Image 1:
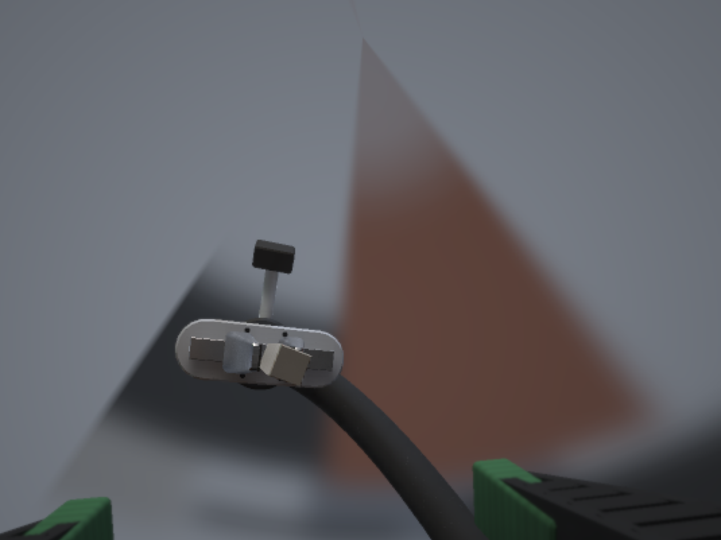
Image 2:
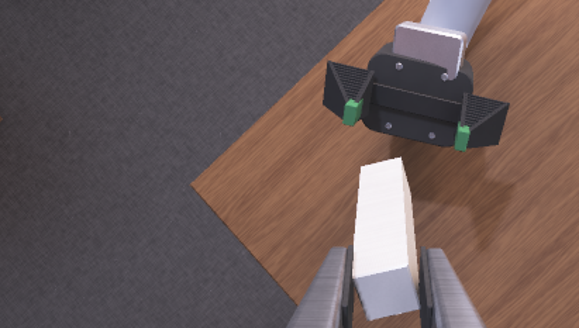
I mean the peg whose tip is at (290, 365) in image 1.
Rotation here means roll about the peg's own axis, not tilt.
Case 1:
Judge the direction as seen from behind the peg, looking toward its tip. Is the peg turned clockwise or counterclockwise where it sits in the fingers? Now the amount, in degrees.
counterclockwise, 16 degrees
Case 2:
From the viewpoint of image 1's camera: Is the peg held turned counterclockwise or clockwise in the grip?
clockwise
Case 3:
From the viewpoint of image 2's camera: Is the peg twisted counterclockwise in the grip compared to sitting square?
yes
